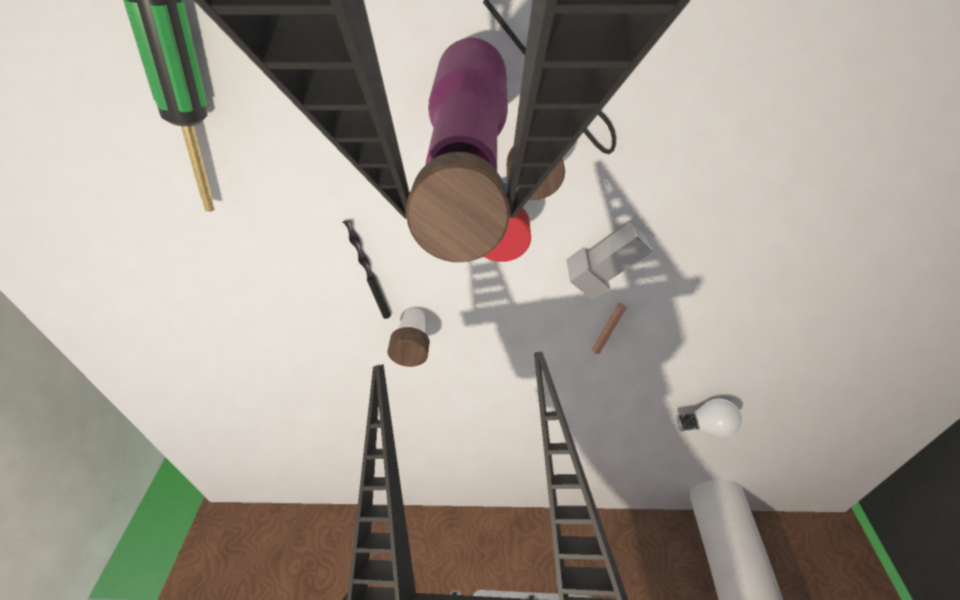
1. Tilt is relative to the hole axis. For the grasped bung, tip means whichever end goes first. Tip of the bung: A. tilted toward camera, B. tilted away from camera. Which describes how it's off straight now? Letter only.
B
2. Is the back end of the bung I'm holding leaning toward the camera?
Yes.
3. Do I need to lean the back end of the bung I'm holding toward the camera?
No.
